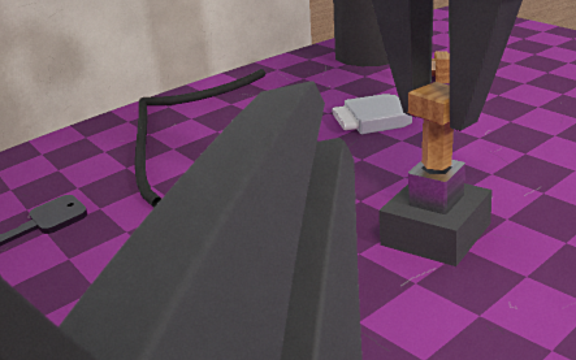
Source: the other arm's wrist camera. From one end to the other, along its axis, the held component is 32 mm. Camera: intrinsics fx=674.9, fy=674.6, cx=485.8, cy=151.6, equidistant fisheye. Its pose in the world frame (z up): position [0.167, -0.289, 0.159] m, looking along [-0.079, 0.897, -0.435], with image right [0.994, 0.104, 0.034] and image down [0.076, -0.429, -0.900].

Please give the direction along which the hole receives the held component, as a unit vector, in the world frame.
[0.00, 0.00, -1.00]

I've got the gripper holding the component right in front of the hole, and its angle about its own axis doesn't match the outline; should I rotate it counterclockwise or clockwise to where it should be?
Rotate it 11.2° counterclockwise.

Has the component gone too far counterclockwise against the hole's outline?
No

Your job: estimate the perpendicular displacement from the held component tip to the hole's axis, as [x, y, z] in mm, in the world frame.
[0.3, -0.9, 0.0]

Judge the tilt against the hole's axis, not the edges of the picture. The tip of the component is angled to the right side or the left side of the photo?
It is angled to the left side.

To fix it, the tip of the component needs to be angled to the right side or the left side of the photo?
It needs to be angled to the right side.

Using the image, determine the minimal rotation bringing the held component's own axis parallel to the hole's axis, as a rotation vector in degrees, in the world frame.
[1, -2, 0]

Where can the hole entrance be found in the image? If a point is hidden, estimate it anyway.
(436, 167)

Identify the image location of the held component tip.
(436, 163)

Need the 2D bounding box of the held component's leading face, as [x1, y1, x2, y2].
[422, 157, 450, 169]

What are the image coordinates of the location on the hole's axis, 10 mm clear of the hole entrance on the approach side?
(436, 145)

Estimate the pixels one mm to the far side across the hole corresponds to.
1.1

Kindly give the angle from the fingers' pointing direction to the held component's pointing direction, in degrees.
2.4

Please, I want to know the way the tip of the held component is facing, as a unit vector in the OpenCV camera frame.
[-0.07, 0.91, 0.42]

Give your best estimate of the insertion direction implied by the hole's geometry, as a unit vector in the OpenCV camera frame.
[-0.03, 0.90, 0.43]

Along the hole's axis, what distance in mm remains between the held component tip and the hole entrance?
1.4 mm

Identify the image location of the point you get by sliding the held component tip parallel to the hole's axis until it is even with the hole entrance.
(436, 166)

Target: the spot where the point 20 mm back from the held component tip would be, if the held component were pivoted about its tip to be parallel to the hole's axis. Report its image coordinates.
(436, 118)
